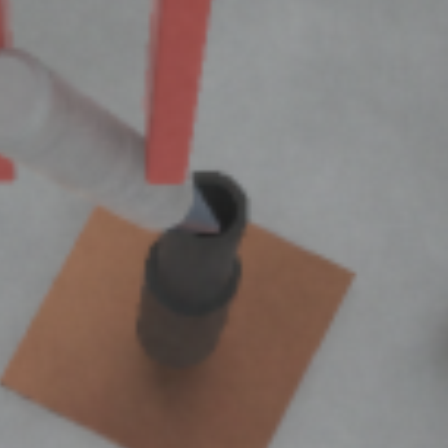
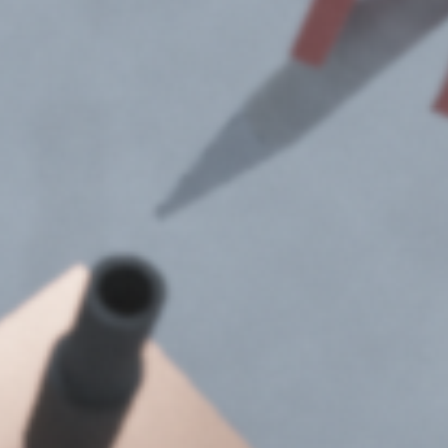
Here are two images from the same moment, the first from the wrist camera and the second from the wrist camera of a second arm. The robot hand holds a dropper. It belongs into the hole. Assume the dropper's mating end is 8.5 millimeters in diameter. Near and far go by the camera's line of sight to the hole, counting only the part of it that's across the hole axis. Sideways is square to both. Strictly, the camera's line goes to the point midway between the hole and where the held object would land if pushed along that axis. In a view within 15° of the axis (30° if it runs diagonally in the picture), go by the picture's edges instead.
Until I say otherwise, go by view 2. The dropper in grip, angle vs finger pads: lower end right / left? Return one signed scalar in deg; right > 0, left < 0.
-20.1
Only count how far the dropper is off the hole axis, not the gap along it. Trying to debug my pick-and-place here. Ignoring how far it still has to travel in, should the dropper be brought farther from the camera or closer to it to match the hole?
Closer
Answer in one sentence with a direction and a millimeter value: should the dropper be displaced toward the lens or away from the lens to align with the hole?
It should be displaced 7 mm toward the lens.
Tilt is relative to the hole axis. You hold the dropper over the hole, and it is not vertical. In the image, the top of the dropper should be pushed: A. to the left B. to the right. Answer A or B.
A
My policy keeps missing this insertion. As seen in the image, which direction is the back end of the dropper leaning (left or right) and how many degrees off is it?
Right, 20.5 degrees
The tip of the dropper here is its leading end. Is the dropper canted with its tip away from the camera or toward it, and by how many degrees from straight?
Tip toward the camera, 10.8°
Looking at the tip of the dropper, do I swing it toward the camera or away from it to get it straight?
Away
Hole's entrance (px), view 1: (207, 209)
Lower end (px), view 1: (214, 227)
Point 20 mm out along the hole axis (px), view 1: (221, 154)
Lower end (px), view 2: (158, 215)
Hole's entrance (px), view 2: (125, 290)
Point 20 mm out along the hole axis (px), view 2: (150, 226)
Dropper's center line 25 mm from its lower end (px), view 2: (263, 126)
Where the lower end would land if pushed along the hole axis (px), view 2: (144, 252)
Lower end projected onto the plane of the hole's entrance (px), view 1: (206, 255)
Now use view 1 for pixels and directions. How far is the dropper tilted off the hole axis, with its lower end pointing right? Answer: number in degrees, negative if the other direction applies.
16.6
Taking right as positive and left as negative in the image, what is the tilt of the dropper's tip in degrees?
16.6°
